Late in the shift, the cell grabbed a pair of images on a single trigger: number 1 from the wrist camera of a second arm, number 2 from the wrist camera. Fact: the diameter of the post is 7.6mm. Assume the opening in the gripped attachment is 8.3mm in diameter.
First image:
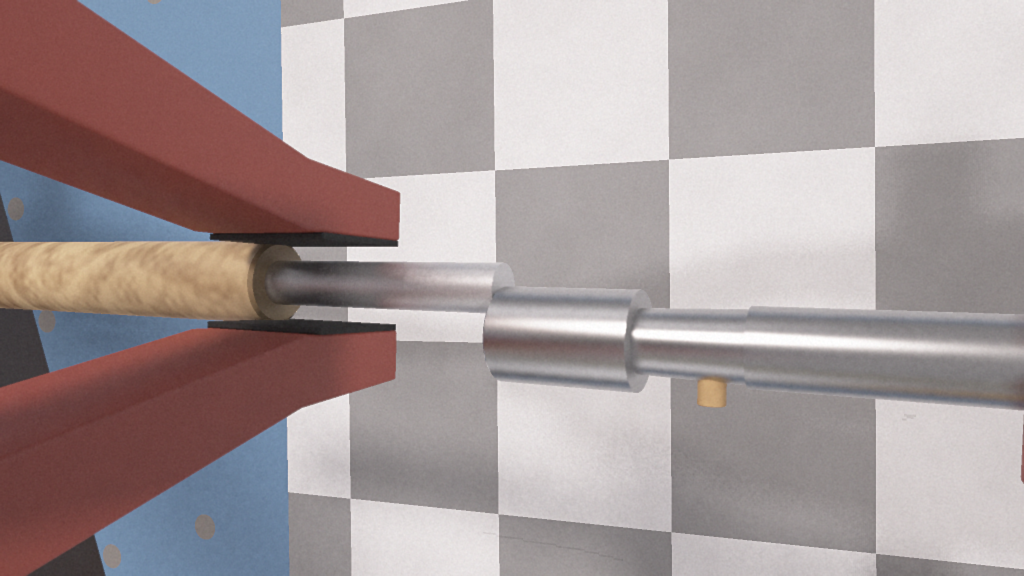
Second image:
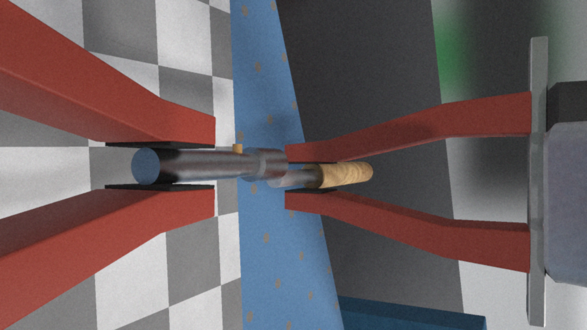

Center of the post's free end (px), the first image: (503, 288)
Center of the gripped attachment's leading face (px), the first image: (504, 333)
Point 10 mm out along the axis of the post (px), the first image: (566, 290)
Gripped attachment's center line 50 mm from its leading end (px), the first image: (878, 354)
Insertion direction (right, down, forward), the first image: [-0.90, -0.02, 0.44]
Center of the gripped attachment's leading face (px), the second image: (274, 164)
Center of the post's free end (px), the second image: (273, 179)
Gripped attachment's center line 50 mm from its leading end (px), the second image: (206, 165)
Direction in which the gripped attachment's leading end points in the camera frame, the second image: [0.42, -0.01, 0.91]
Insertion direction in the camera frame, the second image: [0.42, -0.01, 0.91]
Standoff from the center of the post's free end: 0.6 mm
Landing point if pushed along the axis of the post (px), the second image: (275, 164)
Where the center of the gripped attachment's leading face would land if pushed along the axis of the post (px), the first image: (500, 333)
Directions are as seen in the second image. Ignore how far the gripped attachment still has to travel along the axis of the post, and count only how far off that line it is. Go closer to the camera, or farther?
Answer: Farther.
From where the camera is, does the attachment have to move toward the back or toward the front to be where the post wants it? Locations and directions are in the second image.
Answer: back
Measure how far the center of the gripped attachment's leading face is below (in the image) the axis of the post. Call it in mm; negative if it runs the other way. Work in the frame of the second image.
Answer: -6.6
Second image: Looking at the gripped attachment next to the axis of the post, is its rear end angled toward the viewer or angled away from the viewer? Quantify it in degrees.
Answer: 0°
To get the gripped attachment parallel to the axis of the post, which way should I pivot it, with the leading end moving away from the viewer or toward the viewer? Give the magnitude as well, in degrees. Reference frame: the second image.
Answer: 0°
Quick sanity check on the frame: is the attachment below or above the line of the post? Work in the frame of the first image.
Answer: Below
